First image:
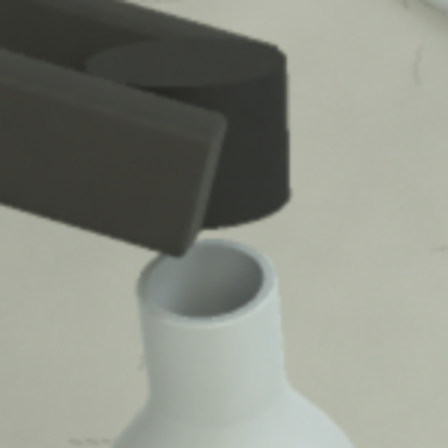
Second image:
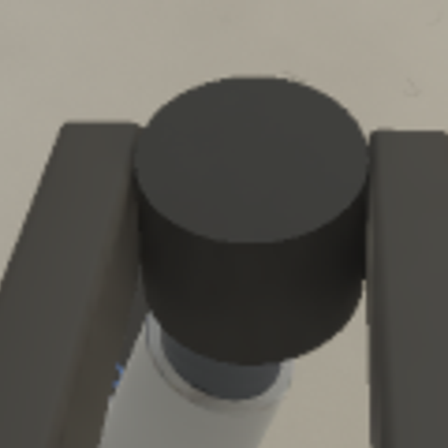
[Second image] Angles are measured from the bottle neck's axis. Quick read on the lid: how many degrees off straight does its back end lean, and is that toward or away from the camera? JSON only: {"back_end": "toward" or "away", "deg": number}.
{"back_end": "toward", "deg": 6.6}
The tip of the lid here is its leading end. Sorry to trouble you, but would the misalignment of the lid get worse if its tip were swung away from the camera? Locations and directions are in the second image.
Yes
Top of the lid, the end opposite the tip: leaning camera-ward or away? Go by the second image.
Camera-ward
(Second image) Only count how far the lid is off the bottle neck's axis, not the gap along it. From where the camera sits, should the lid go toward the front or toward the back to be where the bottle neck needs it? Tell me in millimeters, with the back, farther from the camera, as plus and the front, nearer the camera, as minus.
+0.6 mm
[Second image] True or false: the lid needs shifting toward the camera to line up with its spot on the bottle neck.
False
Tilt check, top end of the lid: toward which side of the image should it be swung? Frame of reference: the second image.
Right
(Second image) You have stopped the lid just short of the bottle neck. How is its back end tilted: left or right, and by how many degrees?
Left, 17.9°
